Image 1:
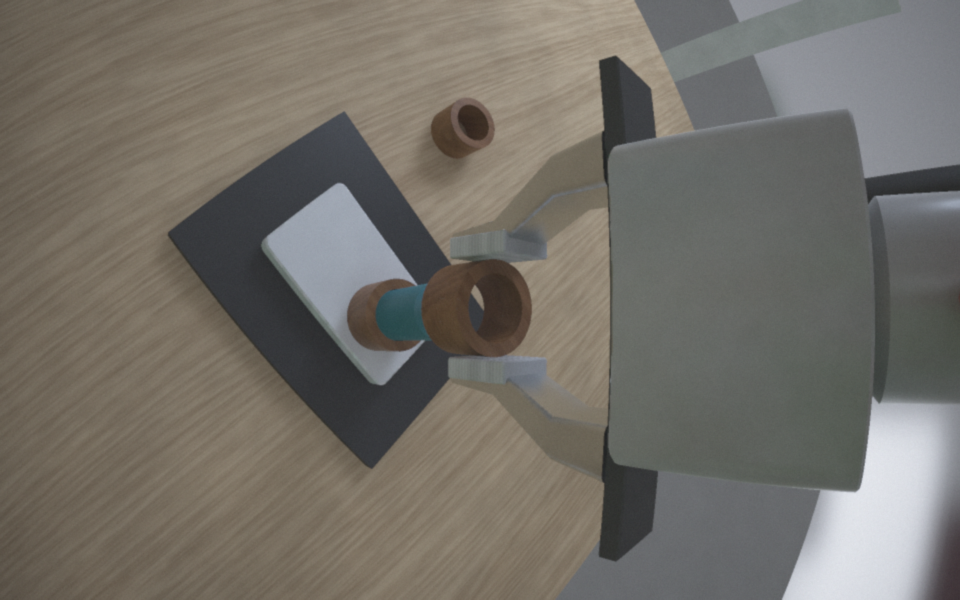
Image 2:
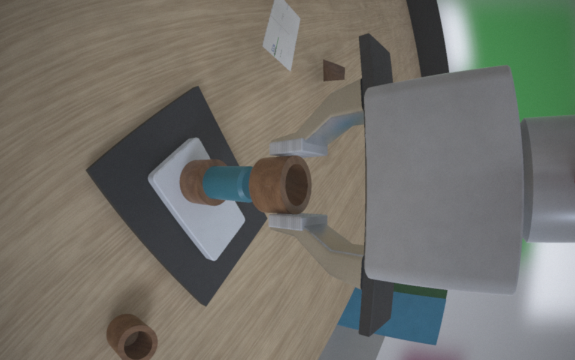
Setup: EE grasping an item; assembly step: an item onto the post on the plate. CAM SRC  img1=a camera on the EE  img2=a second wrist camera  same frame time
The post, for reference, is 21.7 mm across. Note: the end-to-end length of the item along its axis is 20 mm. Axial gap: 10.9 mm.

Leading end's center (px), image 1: [459, 309]
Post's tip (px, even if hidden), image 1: [442, 310]
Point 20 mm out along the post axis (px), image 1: [475, 307]
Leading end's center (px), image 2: [266, 185]
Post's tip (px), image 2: [252, 184]
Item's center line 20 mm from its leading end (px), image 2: [296, 184]
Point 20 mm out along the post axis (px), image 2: [279, 185]
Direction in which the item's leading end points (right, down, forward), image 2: [-0.83, 0.02, 0.56]
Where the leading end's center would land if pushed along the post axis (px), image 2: [252, 184]
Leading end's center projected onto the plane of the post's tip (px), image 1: [441, 310]
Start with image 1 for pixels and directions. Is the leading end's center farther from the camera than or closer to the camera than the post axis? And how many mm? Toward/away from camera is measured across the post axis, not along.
Closer, 0.2 mm
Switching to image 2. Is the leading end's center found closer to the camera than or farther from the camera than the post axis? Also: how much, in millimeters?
Farther, 0.2 mm
